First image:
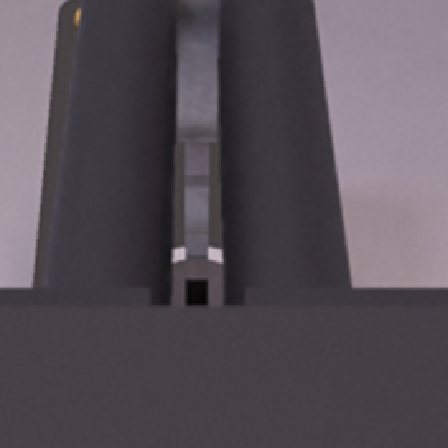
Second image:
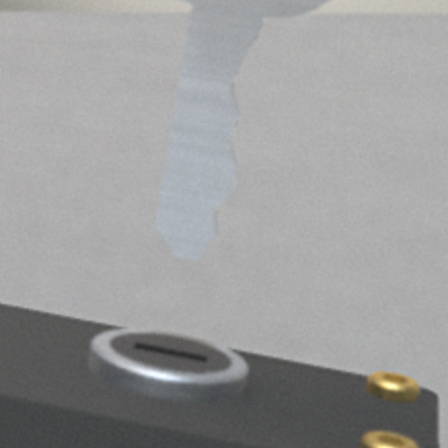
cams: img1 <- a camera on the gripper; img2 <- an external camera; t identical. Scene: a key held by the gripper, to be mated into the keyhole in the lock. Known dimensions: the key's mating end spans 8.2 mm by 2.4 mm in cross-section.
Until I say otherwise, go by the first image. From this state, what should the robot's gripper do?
It's lined up and straight, so guide it straight in.
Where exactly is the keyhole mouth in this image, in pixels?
(196, 312)
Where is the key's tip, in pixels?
(196, 249)
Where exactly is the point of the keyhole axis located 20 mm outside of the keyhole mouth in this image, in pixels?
(196, 200)
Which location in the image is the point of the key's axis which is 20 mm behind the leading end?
(197, 128)
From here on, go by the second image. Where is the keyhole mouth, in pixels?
(170, 352)
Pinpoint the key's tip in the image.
(187, 256)
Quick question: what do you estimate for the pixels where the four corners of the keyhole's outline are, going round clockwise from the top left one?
(135, 342), (208, 356), (205, 363), (132, 348)
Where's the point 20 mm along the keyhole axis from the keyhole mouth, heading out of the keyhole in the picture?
(200, 182)
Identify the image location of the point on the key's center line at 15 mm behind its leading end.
(210, 125)
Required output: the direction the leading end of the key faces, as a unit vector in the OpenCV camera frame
[-0.15, 0.94, 0.31]
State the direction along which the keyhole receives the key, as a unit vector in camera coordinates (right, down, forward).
[-0.15, 0.94, 0.31]
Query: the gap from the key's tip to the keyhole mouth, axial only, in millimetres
11.5
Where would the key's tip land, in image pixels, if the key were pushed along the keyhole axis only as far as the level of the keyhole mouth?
(170, 352)
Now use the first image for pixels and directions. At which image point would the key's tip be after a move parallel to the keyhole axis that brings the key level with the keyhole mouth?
(196, 311)
